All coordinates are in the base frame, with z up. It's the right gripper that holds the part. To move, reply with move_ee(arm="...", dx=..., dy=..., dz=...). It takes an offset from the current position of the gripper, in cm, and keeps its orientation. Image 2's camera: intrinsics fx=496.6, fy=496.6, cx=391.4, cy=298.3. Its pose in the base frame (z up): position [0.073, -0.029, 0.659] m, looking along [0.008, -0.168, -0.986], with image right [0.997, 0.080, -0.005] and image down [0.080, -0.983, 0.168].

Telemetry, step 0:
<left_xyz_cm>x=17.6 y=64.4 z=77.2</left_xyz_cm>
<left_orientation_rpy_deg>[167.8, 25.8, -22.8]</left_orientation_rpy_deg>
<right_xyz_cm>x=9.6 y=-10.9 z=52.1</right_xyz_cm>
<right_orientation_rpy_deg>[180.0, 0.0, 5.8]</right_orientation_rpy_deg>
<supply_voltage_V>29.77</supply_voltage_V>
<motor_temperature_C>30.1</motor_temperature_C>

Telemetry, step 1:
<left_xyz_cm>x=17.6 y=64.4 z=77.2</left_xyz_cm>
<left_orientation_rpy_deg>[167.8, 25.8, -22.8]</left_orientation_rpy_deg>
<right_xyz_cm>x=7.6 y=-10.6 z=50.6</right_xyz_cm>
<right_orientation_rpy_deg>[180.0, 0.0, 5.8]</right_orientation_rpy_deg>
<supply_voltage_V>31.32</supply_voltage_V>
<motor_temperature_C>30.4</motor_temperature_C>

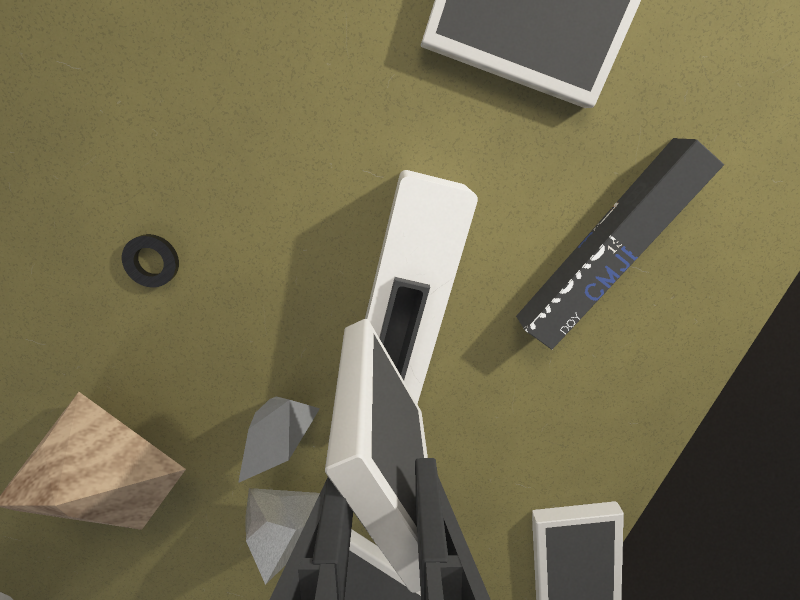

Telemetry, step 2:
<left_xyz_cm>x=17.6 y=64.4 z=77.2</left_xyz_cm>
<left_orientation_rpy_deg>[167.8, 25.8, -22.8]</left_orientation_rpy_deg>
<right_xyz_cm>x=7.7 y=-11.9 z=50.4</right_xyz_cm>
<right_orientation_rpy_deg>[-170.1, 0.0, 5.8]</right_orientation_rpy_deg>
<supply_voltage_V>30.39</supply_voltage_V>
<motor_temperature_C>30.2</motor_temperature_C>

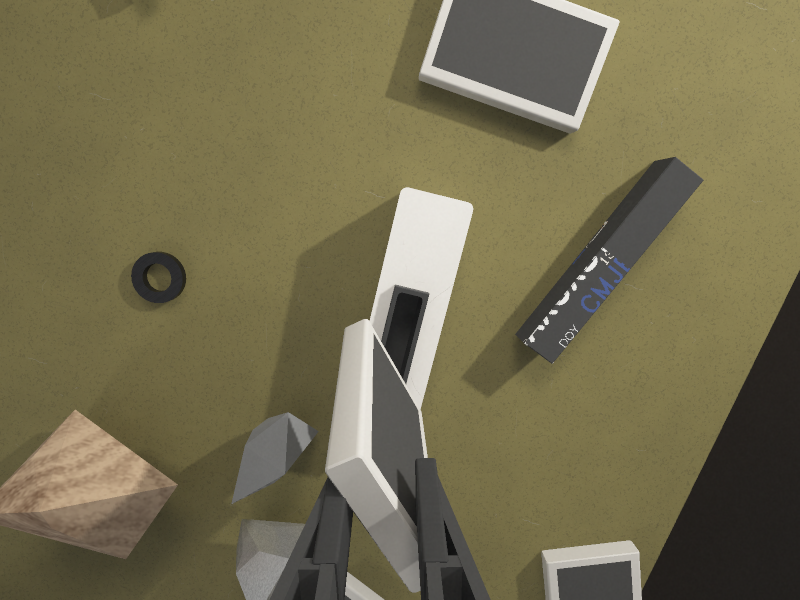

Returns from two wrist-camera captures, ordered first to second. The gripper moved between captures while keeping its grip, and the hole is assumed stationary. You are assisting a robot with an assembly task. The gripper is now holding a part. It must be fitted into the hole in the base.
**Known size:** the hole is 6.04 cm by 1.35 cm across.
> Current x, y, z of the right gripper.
x=7.7 y=-11.9 z=50.4
